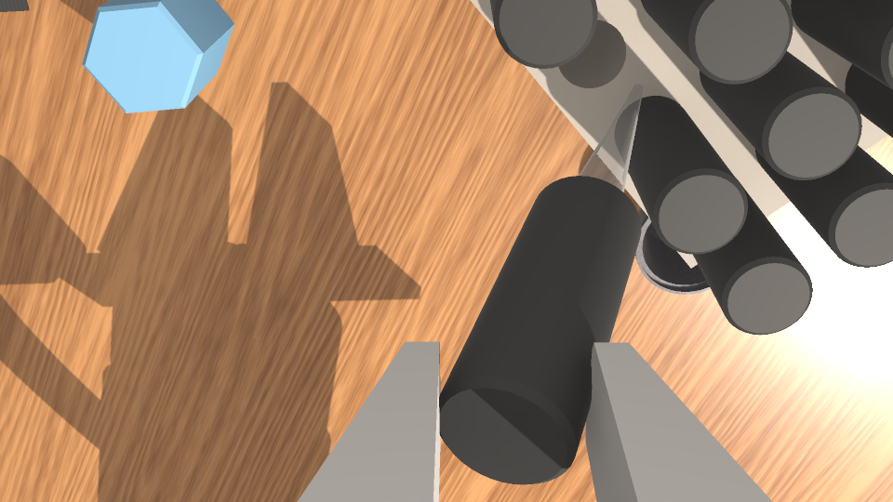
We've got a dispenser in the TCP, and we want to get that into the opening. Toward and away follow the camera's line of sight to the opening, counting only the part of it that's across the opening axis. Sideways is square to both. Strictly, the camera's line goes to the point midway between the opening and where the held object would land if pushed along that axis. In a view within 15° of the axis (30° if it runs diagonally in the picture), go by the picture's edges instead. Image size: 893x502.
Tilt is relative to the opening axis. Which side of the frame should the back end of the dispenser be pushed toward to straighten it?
Right
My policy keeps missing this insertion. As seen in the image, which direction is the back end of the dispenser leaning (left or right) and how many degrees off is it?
Left, 21 degrees
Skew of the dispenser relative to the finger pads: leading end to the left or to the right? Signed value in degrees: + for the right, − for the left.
18
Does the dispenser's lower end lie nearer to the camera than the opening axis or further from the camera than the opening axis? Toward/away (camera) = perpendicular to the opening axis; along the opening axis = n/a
further
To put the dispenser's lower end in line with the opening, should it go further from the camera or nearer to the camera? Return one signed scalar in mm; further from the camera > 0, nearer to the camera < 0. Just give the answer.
-5
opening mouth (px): (591, 54)
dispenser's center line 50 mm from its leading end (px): (592, 207)
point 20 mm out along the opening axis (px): (603, 76)
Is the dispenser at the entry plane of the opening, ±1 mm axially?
no
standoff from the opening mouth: 25 mm
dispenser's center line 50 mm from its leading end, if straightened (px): (691, 171)
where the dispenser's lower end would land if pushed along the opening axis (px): (620, 59)
